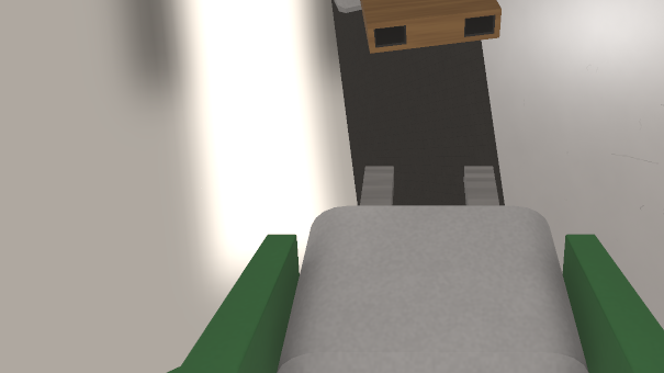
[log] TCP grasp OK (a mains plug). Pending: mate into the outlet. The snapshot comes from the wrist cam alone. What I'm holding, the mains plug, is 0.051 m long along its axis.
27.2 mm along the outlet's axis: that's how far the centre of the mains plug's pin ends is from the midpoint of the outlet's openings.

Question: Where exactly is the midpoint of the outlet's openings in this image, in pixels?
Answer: x=435, y=31

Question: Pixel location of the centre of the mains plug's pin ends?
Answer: x=429, y=171

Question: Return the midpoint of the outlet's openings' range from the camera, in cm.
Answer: 13.3 cm

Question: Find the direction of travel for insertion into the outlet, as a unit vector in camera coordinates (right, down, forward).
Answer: [-0.18, -0.62, 0.76]

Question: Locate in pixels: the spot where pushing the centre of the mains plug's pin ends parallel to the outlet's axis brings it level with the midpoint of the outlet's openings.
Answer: x=409, y=96

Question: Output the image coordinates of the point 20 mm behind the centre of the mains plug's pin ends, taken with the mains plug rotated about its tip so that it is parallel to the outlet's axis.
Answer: x=448, y=245

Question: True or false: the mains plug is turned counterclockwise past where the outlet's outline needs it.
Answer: False

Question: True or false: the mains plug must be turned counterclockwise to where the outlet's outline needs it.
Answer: True

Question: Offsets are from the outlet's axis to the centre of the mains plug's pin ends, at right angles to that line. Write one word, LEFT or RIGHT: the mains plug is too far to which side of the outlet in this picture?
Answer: LEFT

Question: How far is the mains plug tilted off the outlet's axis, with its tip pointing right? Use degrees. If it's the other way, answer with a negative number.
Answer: 8.2

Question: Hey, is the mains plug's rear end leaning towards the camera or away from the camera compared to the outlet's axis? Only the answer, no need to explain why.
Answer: towards

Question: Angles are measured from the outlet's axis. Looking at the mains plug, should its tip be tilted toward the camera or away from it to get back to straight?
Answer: toward

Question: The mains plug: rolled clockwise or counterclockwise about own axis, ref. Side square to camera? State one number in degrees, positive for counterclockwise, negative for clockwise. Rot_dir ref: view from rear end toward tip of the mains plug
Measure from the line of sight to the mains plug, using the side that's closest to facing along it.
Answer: -1.1

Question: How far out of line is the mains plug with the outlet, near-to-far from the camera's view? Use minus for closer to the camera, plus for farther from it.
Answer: +17.2 mm
